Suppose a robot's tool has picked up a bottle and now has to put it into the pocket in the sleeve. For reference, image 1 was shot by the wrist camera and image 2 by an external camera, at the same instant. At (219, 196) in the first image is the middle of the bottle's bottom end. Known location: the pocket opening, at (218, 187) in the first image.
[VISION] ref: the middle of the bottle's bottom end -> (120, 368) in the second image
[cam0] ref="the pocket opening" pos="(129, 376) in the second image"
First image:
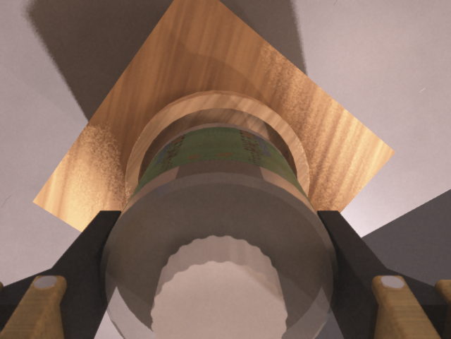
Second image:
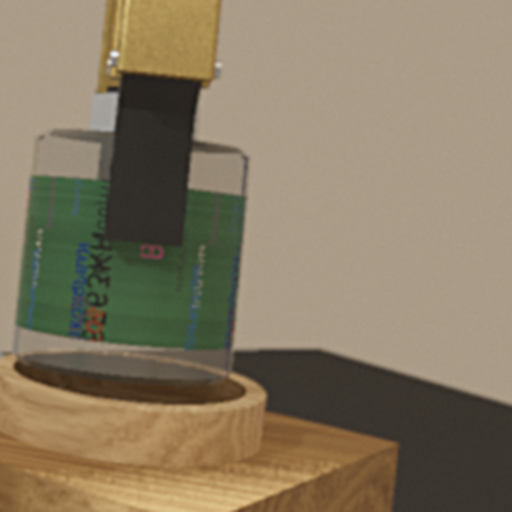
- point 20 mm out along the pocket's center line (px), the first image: (222, 206)
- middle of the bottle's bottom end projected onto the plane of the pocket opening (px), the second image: (119, 375)
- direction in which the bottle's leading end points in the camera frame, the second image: [-0.10, 0.99, -0.05]
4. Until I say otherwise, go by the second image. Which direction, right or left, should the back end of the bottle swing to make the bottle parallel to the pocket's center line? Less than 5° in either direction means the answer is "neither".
neither
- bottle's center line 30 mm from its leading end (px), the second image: (130, 264)
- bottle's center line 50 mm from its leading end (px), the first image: (219, 258)
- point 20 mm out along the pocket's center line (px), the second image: (136, 308)
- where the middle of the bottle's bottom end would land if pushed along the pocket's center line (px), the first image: (218, 194)
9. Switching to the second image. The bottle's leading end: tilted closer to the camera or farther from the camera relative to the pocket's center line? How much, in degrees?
closer, 4°
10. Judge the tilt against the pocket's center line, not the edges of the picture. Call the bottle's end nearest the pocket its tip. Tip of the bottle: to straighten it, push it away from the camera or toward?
Away
